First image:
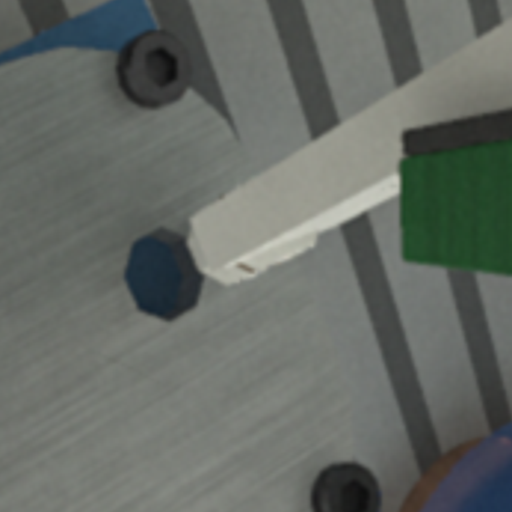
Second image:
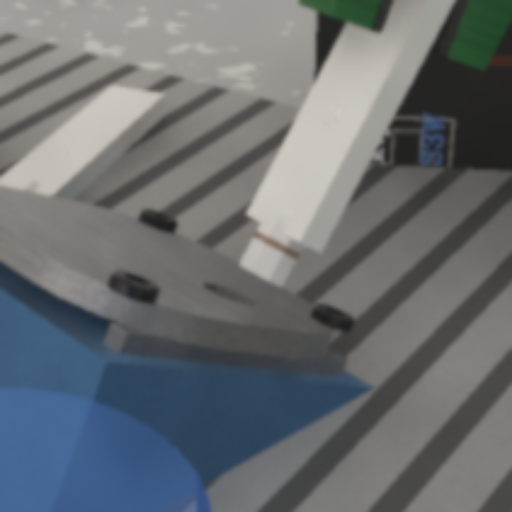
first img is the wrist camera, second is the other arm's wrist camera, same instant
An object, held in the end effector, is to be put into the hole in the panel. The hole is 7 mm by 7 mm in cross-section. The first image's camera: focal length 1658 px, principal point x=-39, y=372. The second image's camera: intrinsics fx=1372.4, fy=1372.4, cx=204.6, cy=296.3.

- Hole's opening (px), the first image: x=165, y=274
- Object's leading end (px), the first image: x=224, y=244
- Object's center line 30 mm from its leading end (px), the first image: x=453, y=114
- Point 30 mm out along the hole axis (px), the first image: x=411, y=230
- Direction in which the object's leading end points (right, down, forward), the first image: [-0.32, 0.19, 0.93]
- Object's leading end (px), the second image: x=260, y=276
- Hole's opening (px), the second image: x=228, y=294
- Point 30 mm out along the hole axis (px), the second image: x=313, y=76
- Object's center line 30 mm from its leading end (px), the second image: x=370, y=67
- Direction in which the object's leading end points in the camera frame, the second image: [-0.46, 0.88, 0.06]
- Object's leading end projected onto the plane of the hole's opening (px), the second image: x=249, y=304
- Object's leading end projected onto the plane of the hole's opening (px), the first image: x=196, y=250

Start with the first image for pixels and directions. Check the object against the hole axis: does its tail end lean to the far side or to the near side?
Near side

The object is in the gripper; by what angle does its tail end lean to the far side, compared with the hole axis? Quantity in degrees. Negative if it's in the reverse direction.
-3

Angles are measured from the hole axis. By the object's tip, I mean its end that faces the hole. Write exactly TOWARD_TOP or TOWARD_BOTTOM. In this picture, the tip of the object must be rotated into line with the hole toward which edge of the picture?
TOWARD_TOP

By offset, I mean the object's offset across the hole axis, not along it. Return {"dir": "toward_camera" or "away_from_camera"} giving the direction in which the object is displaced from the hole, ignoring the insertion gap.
{"dir": "away_from_camera"}

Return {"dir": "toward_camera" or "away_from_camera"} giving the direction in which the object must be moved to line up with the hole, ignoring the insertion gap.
{"dir": "toward_camera"}

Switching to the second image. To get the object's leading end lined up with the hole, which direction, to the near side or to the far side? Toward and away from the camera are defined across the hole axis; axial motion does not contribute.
Far side

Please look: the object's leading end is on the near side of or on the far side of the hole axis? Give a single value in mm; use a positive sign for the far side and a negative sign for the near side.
-1.9

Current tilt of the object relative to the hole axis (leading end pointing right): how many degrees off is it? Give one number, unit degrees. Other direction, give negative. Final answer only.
-6

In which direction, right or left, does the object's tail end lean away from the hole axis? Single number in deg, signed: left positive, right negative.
-6

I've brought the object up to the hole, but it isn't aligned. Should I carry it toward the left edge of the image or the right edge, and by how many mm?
The left edge, 3.0 mm

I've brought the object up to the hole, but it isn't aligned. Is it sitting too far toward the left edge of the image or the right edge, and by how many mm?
The right edge, 3.0 mm
